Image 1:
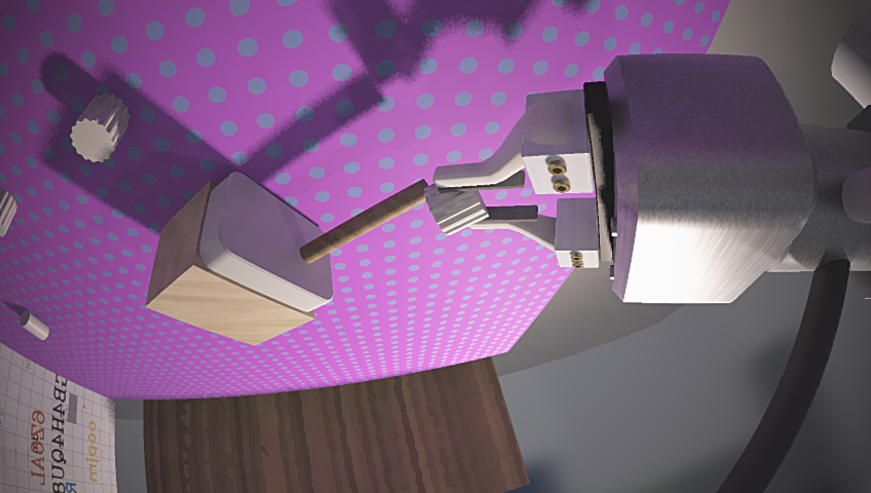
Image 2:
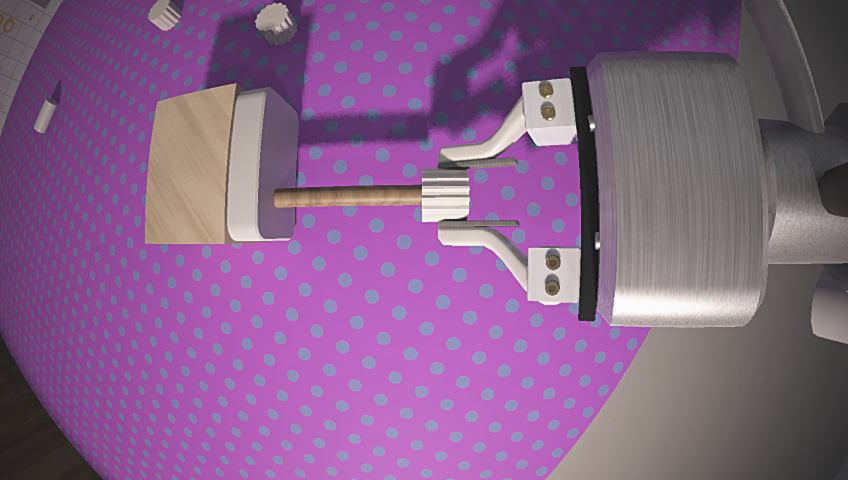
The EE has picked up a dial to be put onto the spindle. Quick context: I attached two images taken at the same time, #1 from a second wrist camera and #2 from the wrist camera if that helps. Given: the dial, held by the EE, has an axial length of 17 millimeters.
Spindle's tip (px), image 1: (427, 188)
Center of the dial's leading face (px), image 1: (437, 211)
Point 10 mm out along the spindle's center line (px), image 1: (450, 176)
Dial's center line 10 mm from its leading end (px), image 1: (460, 200)
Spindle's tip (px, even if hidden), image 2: (422, 194)
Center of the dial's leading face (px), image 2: (422, 195)
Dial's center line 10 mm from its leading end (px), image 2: (448, 195)
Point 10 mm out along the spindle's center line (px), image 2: (445, 194)
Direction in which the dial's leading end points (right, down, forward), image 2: [-1.00, 0.01, 0.01]
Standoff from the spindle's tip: 0.2 mm
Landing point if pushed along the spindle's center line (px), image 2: (421, 195)
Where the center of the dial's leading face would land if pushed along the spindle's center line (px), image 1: (436, 212)

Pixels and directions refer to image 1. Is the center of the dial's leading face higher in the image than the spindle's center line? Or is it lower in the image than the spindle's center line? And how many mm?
9.8 mm lower

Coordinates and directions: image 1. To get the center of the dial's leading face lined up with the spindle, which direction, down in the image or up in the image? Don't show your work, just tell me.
Up

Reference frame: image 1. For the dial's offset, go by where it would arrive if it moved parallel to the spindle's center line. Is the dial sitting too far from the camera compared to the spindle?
No

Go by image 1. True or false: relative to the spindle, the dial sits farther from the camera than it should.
False
